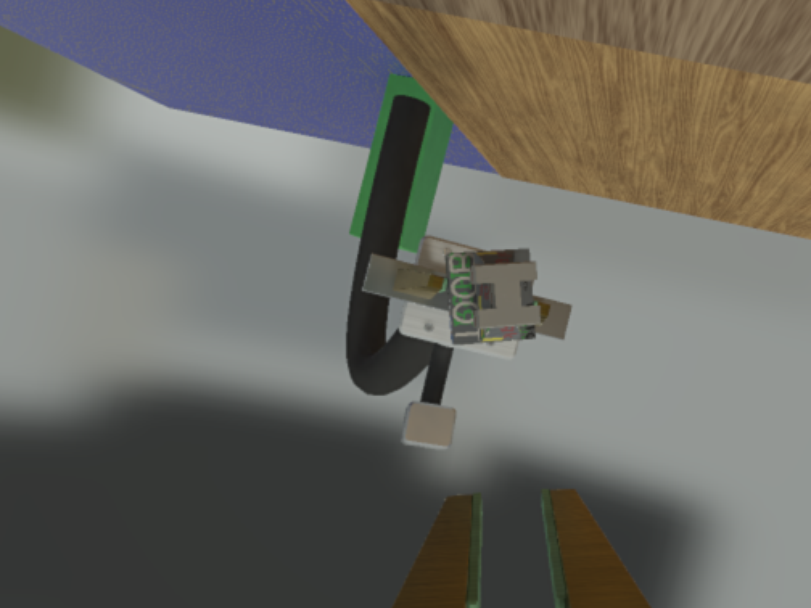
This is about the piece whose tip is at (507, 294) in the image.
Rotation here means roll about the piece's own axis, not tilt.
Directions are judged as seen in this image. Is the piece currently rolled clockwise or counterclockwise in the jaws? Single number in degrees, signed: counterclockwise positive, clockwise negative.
18

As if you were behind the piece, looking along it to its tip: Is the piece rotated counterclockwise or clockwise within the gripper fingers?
Clockwise

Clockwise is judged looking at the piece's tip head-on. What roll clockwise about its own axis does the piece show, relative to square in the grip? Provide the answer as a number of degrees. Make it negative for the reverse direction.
-18
